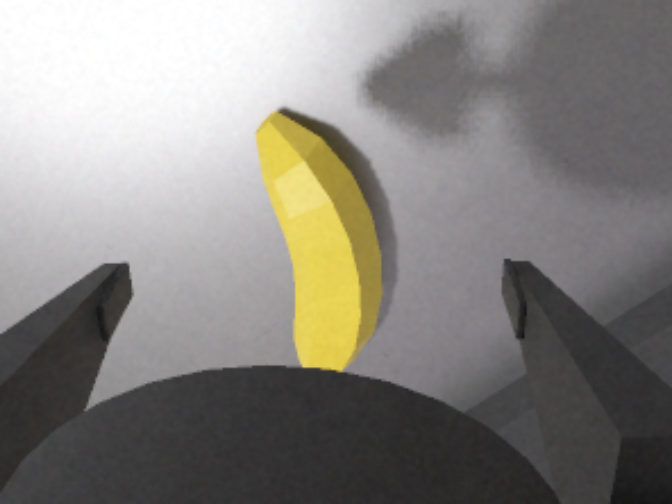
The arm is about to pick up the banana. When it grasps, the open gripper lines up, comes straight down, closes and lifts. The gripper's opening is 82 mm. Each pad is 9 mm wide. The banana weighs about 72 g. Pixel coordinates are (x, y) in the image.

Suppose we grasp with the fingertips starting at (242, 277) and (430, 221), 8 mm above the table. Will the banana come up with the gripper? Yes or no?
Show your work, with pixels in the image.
Way in: clear.
The fingers overlap it by 23 mm from their tips.
Width at the pads: 37 mm
Once gripped, the pads press on it about 10° from head-on.
Weight: about 72 g
Center of mass: (326, 259), 4 mm horizontally from the middle of where it's gripped
The pads can hold that.
Answer: Yes
